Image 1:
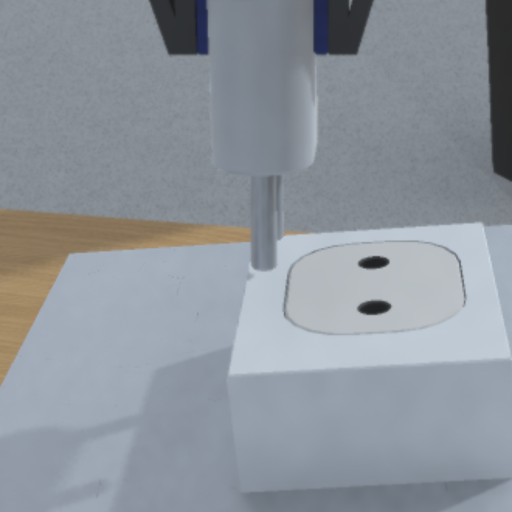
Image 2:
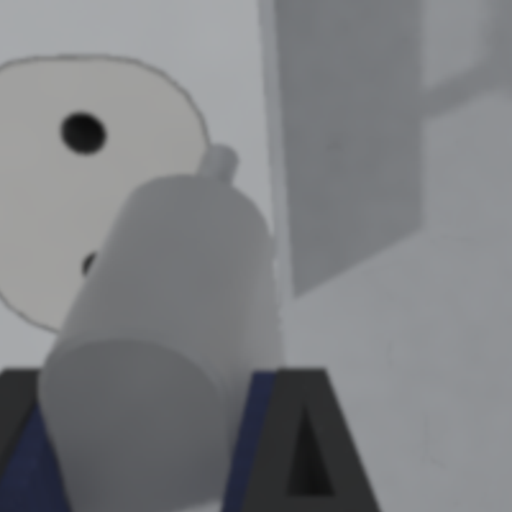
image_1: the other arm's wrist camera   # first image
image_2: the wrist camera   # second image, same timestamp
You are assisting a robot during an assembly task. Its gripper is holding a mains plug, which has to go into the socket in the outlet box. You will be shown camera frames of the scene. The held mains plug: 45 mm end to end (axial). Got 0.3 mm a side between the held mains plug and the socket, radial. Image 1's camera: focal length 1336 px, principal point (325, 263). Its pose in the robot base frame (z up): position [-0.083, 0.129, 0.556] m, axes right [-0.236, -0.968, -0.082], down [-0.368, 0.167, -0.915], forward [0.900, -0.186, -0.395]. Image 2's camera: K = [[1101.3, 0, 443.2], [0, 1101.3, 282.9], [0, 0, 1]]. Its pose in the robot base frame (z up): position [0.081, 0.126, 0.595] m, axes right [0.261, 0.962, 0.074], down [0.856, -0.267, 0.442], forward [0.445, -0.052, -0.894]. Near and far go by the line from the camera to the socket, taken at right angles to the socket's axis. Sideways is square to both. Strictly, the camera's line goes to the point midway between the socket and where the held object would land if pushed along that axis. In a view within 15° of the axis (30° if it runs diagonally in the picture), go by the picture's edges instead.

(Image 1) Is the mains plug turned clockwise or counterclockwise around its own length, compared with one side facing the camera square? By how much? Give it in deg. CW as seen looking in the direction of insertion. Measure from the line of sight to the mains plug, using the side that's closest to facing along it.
Clockwise, 4°
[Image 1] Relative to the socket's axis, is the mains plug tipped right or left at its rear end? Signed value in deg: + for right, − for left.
5
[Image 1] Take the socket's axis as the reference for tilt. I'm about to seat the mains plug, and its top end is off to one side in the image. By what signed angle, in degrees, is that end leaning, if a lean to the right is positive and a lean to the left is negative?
5°
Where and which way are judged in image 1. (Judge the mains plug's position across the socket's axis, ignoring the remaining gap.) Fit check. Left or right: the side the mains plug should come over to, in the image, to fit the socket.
Right
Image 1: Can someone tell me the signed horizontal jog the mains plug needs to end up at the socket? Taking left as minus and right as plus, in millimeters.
+17.9 mm
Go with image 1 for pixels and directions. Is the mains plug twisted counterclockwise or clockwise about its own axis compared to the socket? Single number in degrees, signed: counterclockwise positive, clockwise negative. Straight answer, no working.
0
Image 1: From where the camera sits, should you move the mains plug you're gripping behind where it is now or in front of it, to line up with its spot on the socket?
In front
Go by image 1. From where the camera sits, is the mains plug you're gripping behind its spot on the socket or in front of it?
Behind
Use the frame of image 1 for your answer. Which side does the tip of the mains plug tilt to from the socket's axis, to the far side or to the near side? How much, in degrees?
Near side, 7°
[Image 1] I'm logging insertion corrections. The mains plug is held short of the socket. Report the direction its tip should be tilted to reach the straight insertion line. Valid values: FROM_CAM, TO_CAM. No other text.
FROM_CAM
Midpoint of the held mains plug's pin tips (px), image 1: (268, 253)
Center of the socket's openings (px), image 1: (373, 284)
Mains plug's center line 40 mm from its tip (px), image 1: (264, 20)
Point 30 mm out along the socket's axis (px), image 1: (361, 119)
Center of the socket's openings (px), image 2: (94, 204)
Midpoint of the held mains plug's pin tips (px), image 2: (229, 226)
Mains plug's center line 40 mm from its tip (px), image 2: (161, 442)
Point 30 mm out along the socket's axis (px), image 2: (34, 312)
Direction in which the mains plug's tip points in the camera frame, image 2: [0.00, -0.56, 0.83]
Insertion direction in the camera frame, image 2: [-0.07, -0.44, 0.89]
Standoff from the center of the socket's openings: 6.9 mm
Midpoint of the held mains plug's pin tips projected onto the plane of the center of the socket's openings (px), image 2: (235, 205)
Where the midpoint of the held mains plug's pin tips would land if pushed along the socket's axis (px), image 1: (272, 289)
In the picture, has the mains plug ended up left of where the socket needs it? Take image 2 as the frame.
No
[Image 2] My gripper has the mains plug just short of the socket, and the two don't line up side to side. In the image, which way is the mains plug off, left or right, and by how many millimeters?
Right, 16.5 mm
